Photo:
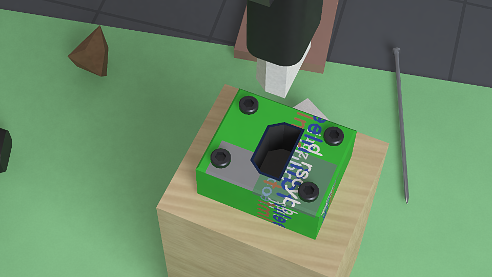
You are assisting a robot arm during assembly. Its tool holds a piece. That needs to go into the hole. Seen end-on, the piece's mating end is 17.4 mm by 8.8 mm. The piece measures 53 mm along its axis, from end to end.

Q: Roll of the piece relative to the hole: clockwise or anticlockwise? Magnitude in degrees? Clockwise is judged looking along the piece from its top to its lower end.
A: 0°
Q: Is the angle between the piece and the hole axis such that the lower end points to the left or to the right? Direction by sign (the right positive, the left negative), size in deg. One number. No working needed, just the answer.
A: 0
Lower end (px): [281, 67]
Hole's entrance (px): [275, 148]
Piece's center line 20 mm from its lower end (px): [285, 15]
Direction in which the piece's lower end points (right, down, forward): [-0.01, 0.53, 0.85]
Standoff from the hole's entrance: 39.3 mm
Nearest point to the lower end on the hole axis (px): [281, 67]
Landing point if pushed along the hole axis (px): [275, 148]
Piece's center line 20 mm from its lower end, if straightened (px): [285, 15]
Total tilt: 0°
